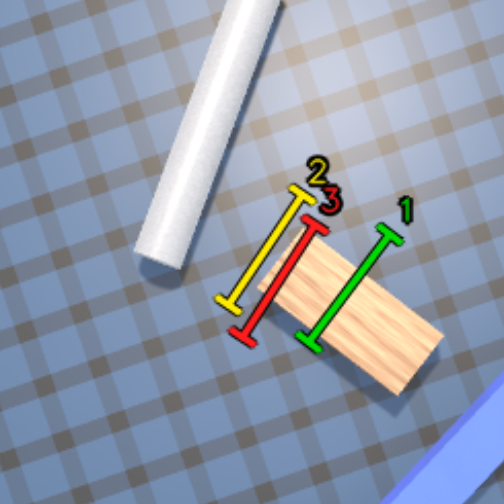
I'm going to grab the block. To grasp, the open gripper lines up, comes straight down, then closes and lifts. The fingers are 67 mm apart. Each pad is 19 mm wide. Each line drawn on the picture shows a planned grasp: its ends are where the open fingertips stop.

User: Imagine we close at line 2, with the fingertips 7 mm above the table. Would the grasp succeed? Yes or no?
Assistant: No
